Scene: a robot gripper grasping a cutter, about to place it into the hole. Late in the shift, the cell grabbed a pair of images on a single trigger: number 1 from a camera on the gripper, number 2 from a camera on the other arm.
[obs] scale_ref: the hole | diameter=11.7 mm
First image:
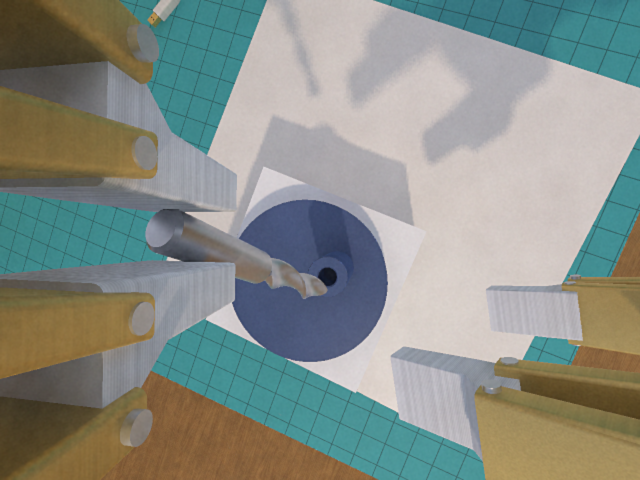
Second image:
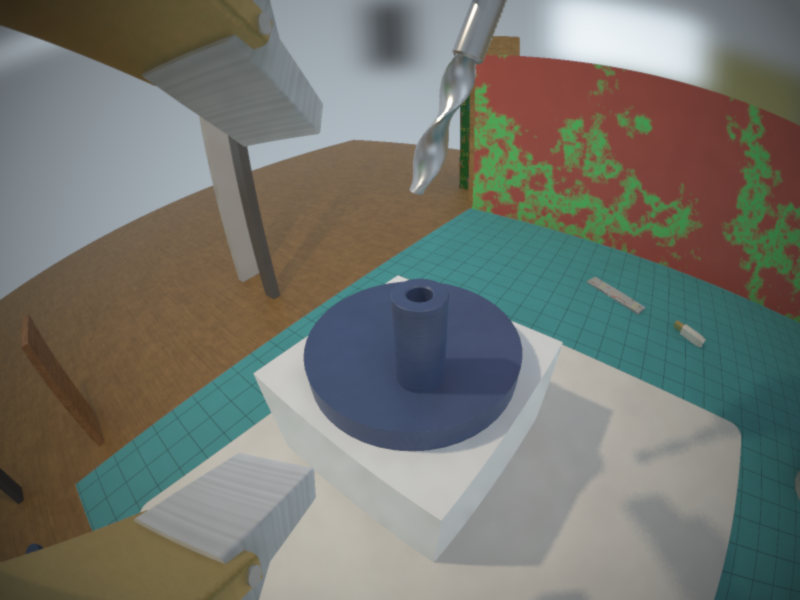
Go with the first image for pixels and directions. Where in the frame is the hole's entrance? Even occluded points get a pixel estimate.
[327, 277]
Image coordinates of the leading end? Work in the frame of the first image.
[316, 290]
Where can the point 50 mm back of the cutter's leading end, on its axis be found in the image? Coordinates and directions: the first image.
[261, 268]
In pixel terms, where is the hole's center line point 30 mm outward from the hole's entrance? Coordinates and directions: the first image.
[318, 285]
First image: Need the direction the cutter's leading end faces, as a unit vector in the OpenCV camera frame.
[0.37, 0.29, 0.88]
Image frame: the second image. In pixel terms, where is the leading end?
[416, 191]
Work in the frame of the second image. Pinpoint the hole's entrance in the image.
[419, 293]
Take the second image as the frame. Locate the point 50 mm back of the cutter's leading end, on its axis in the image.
[464, 63]
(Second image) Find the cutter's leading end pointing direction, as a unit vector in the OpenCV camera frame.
[-0.32, 0.83, 0.46]
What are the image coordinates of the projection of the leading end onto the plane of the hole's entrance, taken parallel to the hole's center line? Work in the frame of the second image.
[418, 296]
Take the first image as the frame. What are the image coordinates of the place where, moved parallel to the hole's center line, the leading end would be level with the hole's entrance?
[330, 276]
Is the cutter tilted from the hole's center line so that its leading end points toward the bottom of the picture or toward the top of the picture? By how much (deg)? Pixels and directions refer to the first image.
Down, 18°
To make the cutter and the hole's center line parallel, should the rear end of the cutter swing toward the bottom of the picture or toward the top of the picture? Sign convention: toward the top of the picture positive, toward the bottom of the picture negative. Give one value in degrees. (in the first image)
-18
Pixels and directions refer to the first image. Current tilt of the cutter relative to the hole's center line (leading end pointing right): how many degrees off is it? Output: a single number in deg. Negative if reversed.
12
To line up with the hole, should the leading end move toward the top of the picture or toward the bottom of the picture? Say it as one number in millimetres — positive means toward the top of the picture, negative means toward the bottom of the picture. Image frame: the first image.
0
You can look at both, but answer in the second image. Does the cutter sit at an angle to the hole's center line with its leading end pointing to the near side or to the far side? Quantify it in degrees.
Near side, 8°
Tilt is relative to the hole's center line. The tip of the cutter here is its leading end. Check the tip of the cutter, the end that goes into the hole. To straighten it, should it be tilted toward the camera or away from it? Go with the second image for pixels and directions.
Away from it
